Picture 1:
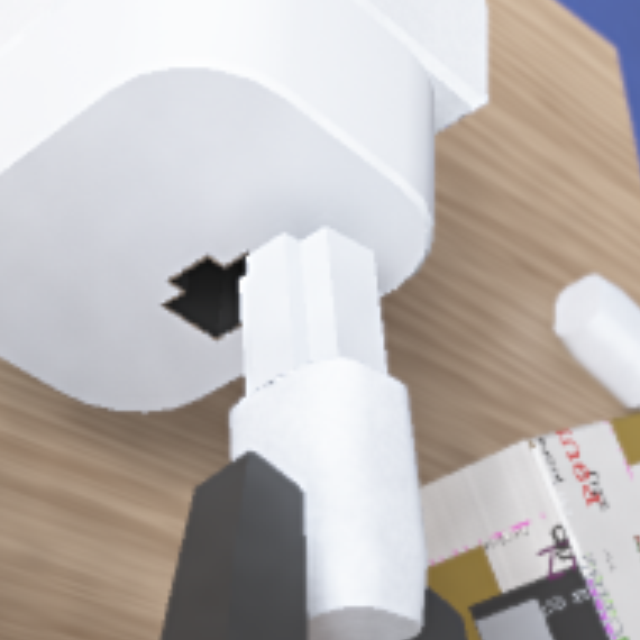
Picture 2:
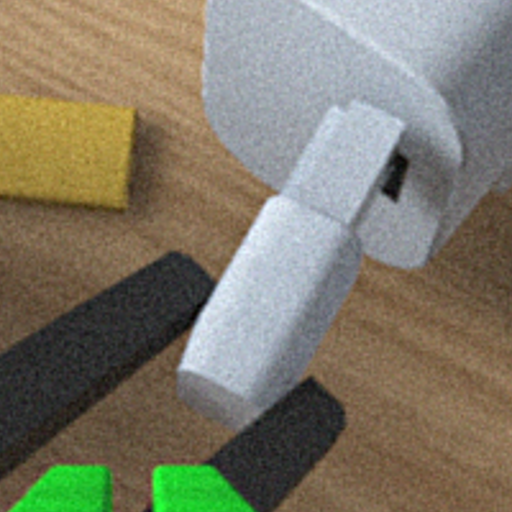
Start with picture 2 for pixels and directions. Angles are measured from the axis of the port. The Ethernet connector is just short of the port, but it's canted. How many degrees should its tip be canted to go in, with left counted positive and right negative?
-9.6°
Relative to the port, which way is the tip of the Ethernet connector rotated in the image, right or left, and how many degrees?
Left, 9.6 degrees
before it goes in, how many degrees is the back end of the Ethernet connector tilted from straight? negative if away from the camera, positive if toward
+2.7°
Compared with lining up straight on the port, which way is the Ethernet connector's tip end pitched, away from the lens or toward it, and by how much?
Away from the lens, 2.7°
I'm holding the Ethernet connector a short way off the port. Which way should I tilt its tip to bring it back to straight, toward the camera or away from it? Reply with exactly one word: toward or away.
toward
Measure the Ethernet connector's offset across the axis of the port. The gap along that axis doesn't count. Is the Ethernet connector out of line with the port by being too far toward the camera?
Yes
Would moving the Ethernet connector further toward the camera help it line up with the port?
No
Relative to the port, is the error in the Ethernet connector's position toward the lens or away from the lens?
Toward the lens
